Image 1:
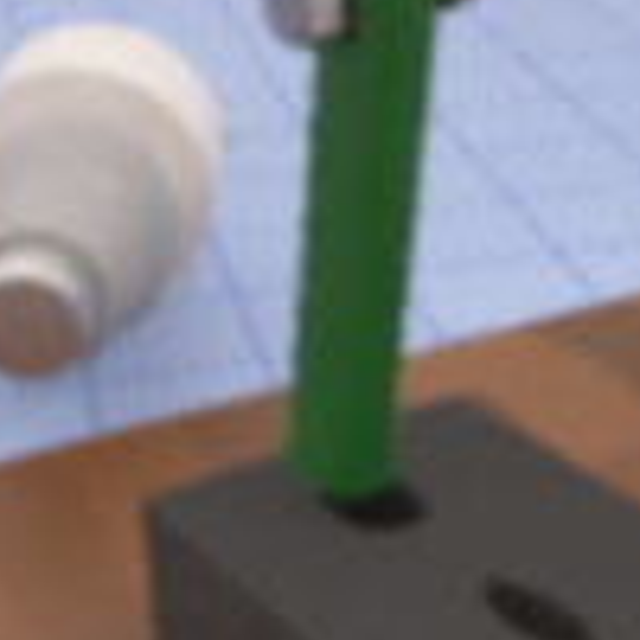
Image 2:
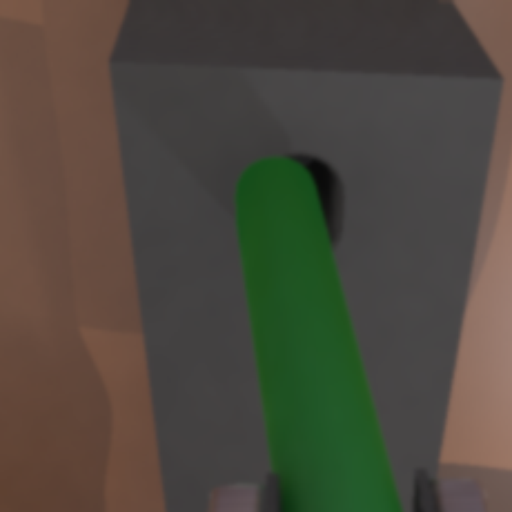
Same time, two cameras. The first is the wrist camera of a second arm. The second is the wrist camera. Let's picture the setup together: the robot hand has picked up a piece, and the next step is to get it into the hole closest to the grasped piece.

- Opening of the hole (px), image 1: (372, 500)
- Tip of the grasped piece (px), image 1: (336, 465)
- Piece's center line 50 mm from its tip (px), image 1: (371, 72)
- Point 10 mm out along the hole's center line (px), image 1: (370, 429)
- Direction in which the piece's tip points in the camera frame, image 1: [0.00, 0.84, 0.54]
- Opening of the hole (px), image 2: (300, 212)
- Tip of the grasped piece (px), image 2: (275, 211)
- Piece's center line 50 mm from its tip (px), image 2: (329, 476)
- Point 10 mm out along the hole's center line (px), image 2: (304, 245)
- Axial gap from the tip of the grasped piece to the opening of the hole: 0.5 cm
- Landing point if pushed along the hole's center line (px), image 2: (274, 195)
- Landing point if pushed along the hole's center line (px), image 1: (338, 501)
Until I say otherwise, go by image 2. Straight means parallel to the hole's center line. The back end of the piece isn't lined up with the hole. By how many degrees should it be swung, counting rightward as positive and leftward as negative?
-4°
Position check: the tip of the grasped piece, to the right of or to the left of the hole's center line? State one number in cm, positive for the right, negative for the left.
-0.3
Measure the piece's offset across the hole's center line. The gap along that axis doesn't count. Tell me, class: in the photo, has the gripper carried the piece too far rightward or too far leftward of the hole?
It has carried it too far leftward.
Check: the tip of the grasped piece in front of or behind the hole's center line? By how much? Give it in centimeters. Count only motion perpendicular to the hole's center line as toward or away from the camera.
In front, 0.3 cm
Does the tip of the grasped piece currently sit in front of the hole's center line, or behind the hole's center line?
In front
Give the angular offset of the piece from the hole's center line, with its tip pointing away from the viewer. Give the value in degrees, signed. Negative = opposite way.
-5
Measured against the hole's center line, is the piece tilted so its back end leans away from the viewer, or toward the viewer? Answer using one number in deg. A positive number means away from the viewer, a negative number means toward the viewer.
+5
